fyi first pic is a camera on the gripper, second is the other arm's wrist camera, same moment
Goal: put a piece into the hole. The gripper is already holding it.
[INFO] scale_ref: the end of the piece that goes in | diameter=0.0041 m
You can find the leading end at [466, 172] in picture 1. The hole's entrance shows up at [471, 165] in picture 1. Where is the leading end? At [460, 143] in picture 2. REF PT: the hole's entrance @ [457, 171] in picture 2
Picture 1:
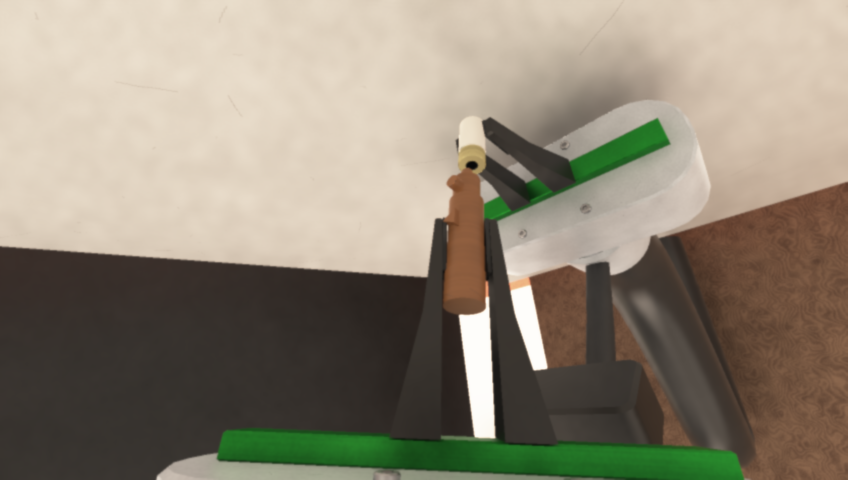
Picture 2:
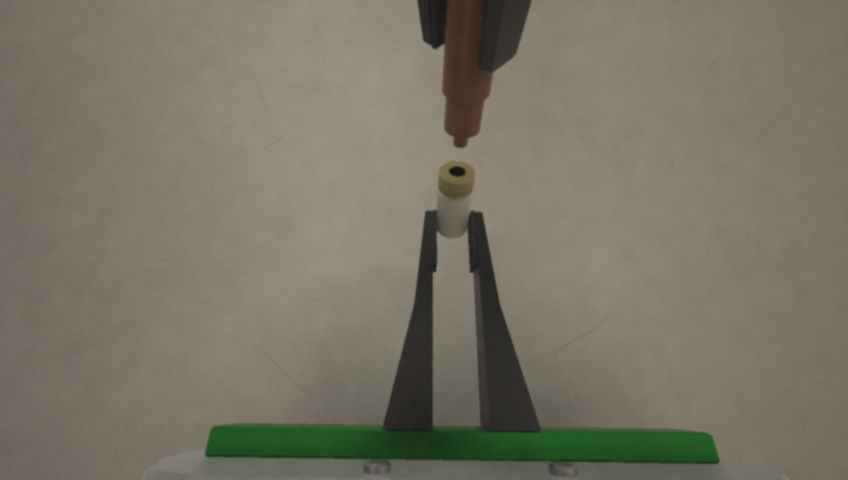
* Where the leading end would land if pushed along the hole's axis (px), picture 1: [467, 159]
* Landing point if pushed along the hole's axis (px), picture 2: [458, 163]
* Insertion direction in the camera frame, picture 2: [-0.01, 0.64, 0.77]
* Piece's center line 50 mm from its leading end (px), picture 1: [464, 301]
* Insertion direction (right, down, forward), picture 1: [0.09, -0.82, 0.57]
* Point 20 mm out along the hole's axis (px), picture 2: [464, 102]

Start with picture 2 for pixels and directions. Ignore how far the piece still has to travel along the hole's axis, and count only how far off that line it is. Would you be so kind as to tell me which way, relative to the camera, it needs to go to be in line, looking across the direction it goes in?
Toward the camera

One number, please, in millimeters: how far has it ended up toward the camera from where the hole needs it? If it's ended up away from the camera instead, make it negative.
-3.5 mm
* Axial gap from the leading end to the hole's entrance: 6.5 mm
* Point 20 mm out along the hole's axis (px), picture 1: [471, 206]
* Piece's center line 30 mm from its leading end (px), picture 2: [474, 14]
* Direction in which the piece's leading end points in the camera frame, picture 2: [-0.01, 0.64, 0.77]

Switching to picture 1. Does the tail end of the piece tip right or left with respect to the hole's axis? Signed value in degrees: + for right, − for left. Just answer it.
0.0
